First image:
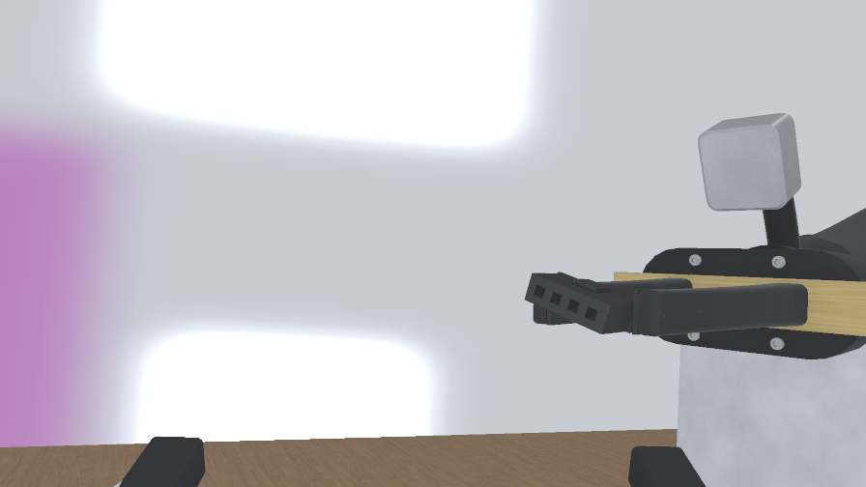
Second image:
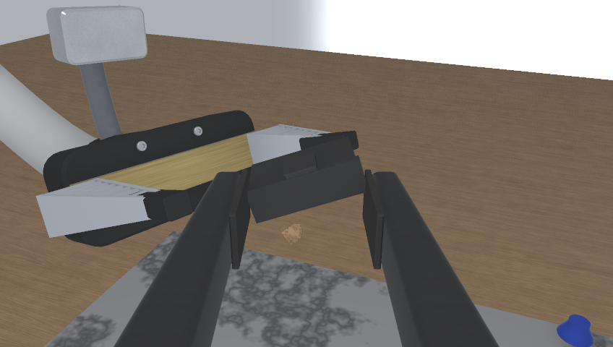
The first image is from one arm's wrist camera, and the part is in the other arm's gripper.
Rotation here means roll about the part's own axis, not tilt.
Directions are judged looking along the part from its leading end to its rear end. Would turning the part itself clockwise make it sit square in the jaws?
No

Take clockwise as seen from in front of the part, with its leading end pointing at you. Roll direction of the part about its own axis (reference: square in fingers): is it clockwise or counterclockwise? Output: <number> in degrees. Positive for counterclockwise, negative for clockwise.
-17
